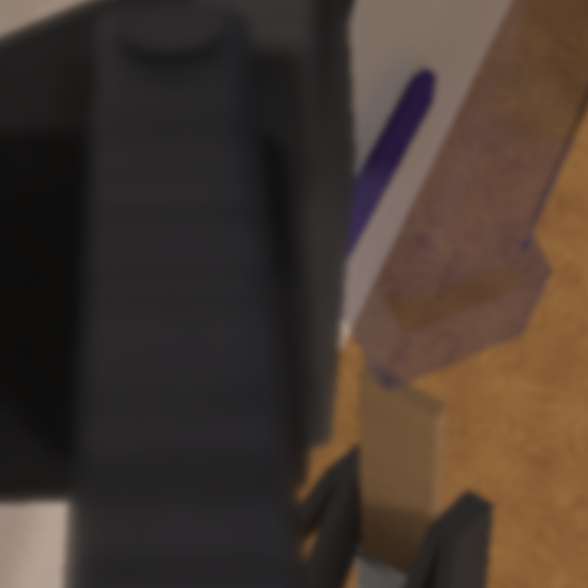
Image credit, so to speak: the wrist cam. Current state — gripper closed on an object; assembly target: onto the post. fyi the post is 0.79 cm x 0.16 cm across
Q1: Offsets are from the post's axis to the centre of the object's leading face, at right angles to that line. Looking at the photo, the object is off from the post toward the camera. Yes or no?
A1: Yes
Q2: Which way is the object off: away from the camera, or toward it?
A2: toward
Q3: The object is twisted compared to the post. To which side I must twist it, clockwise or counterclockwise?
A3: Counterclockwise
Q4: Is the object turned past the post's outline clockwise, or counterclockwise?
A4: clockwise
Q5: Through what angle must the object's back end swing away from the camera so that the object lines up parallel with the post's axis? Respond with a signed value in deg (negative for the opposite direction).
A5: 4
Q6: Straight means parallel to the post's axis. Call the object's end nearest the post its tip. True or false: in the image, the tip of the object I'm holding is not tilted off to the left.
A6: False
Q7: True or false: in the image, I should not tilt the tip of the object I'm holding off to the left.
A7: True
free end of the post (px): (401, 389)
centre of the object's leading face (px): (398, 258)
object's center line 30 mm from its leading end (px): (476, 28)
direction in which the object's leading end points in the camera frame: [-0.22, 0.51, 0.83]
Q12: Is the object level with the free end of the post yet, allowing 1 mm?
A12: no
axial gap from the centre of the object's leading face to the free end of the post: 3.0 cm
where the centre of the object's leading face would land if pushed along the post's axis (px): (397, 449)
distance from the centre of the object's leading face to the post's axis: 0.6 cm
